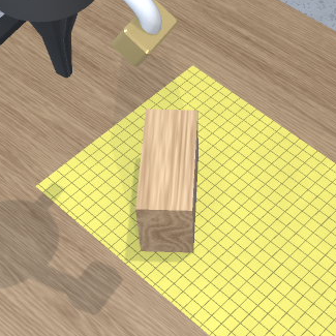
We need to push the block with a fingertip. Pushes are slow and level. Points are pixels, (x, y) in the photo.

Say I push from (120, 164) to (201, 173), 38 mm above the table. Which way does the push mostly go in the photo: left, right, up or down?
right

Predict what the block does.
It slides, and turns clockwise by about 50° (seen from above).
